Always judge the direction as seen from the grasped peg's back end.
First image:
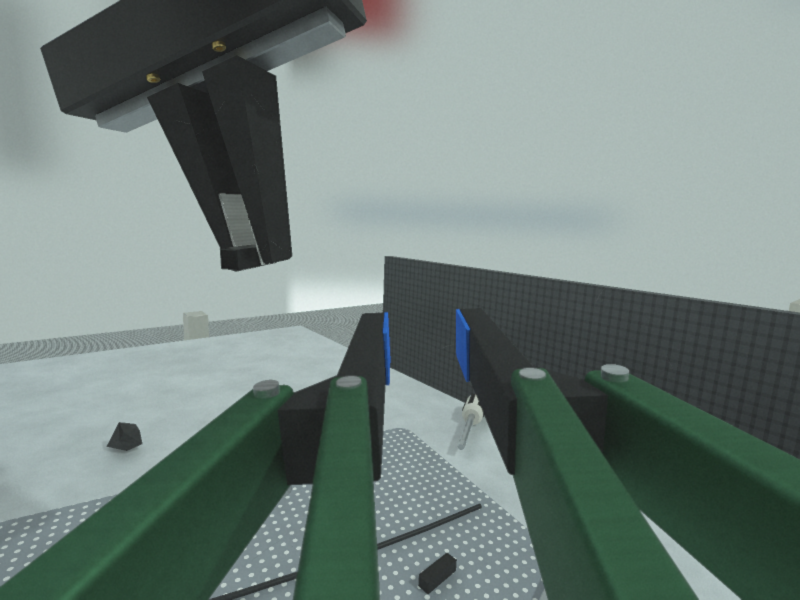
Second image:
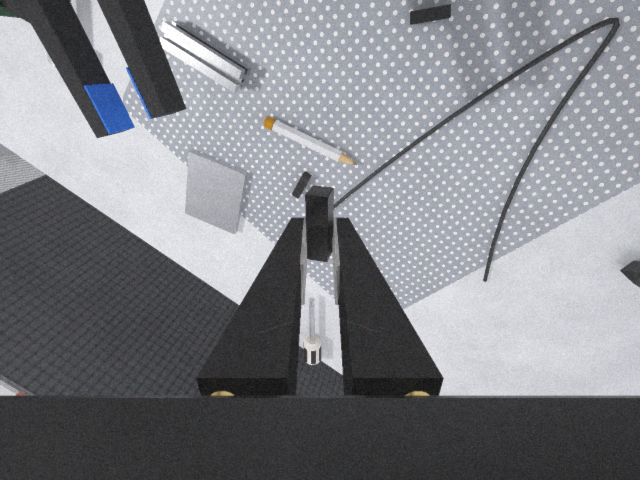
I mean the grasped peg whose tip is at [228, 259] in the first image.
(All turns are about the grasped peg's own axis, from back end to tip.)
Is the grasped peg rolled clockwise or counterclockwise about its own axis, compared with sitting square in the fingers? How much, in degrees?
Counterclockwise, 16°
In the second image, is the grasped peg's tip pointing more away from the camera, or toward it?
Toward
